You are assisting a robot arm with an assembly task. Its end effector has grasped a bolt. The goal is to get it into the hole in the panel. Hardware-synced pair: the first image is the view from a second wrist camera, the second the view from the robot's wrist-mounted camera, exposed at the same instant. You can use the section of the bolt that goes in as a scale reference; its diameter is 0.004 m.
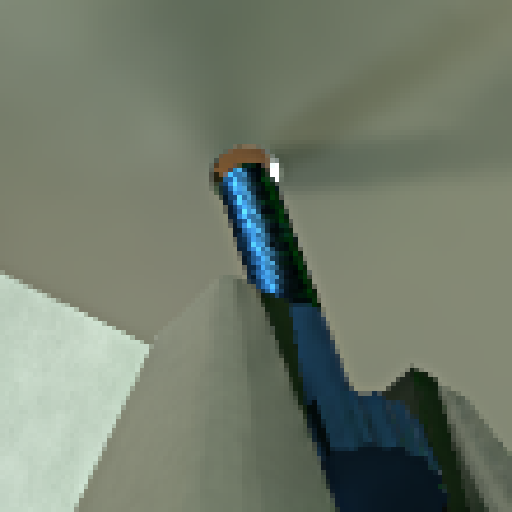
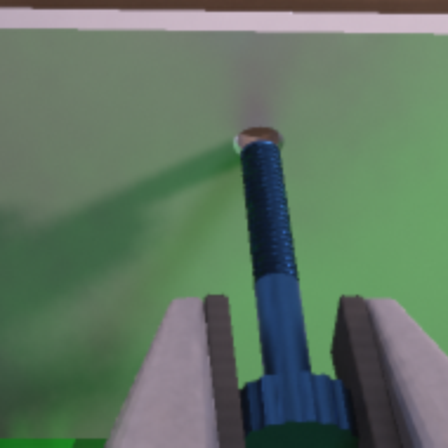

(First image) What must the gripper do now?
It's lined up and straight, so push it straight in.
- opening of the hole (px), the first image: [244, 174]
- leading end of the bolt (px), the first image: [247, 184]
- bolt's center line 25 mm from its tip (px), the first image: [345, 476]
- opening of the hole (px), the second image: [258, 143]
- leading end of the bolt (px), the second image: [260, 152]
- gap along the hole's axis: 1.1 mm
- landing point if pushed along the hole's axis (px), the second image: [258, 142]
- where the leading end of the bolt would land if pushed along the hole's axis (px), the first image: [244, 175]
